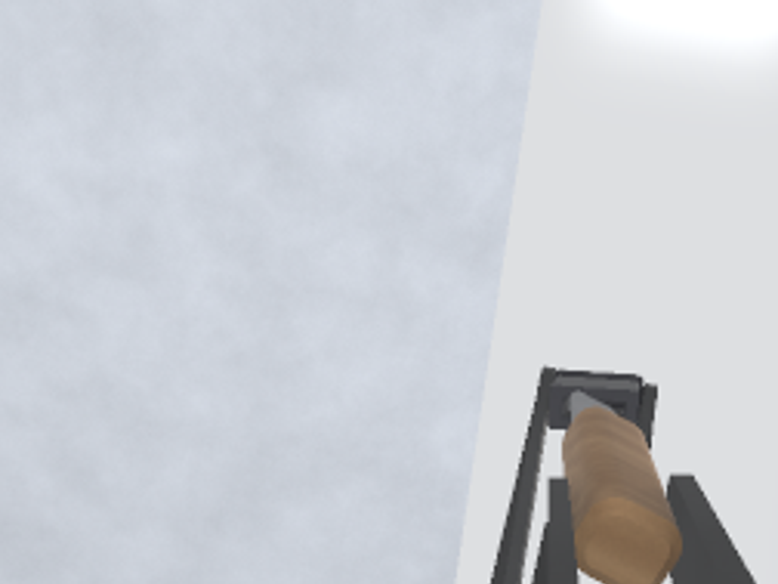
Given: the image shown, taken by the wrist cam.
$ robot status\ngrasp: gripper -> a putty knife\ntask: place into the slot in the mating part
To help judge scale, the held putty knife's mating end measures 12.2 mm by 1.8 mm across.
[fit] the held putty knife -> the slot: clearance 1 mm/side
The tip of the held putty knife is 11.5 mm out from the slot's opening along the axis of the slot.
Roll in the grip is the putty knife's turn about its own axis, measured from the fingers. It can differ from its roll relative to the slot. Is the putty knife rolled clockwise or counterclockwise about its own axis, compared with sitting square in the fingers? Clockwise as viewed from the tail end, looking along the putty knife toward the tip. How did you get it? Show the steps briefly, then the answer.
Across its tip, its midline runs from [576, 392] to [609, 409]
Square in the fingers, that would run from [574, 401] to [612, 400]
So it's rolled about 30° clockwise
So: Clockwise
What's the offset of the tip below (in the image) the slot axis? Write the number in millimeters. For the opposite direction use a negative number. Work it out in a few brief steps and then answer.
Tip at [593, 400], slot at [593, 410]
Gap along the axis ≈ 11.5 mm
Pushed straight in, it lands at [594, 395]
Its miss has a component of 15.1 px up in the image
Scale that way ≈ 4.17 px/mm
Offset = 15.1 / 4.17 = 3.6 mm
So: -3.6
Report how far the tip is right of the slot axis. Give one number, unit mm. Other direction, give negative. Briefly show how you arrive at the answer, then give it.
Tip at [593, 400], slot at [593, 410]
Gap along the axis ≈ 11.5 mm
Pushed straight in, it lands at [594, 395]
Its miss has a component of 1.3 px right
Scale that way ≈ 4.2 px/mm
Offset = 1.3 / 4.2 = 0.3 mm
So: 0.3
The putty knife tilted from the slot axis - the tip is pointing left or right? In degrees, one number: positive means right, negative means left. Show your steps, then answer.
Tip at [593, 400]
50 mm back along its center line: [607, 465]
If it were straight, that would be at [583, 434]
The difference has a component of 24.5 px right
At about 5.58 px/mm, that's 24.5 / 5.58 = 4.4 mm
Its tail end leans asin(4.4 / 50) = 5° that way, so its tip points left
So: -5
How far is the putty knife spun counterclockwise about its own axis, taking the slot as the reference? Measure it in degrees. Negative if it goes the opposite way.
-25
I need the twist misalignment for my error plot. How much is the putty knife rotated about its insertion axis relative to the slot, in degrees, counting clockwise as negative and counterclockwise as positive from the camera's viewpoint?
-25°
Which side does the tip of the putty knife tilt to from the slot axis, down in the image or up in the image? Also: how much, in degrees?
Up, 6°
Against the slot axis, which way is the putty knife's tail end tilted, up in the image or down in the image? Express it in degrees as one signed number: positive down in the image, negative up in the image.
6
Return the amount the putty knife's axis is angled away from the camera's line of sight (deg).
14°
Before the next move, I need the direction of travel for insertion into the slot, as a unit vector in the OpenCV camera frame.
[0.13, -0.21, 0.97]
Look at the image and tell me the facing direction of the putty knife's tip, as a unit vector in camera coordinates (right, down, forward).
[0.04, -0.32, 0.94]
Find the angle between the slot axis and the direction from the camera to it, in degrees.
8°
